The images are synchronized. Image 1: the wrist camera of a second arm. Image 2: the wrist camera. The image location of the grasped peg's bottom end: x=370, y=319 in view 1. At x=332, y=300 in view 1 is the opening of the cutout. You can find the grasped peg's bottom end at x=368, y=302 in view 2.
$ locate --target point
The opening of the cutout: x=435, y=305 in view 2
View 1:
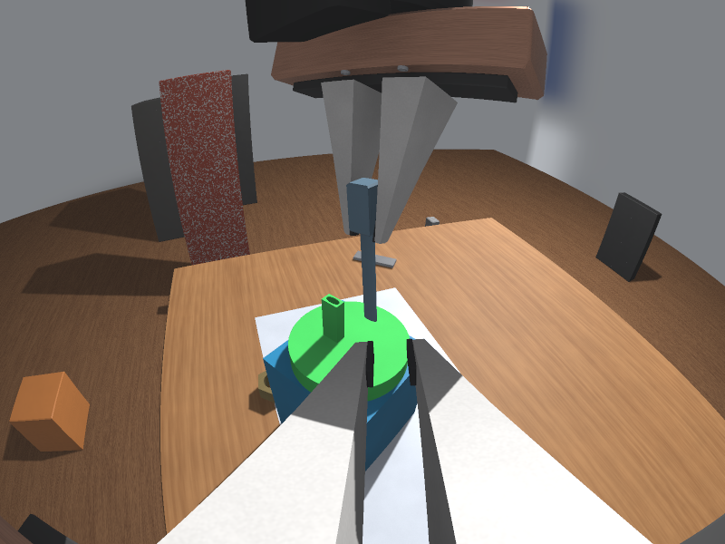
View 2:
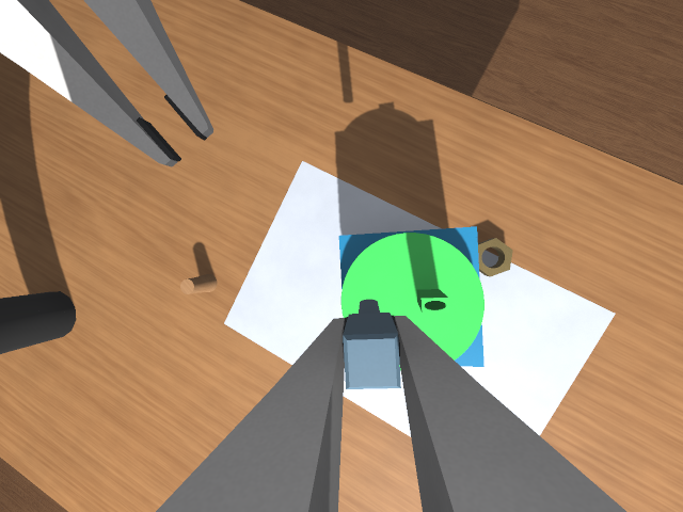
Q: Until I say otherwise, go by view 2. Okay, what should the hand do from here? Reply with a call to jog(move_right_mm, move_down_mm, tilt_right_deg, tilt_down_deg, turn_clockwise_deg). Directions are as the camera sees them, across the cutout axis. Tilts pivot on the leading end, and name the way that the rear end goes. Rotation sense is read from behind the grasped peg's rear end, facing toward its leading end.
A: jog(34.9, 1.5, -6, 0, 0)
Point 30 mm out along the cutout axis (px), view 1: x=331, y=263
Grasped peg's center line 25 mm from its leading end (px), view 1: x=369, y=285
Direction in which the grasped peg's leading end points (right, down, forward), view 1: [0.04, 0.86, 0.51]
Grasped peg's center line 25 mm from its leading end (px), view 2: x=369, y=311
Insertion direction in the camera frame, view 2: [0.17, -0.02, 0.99]
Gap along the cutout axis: 5.4 mm
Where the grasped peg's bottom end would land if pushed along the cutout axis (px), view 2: x=369, y=300
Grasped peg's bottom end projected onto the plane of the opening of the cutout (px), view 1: x=370, y=325
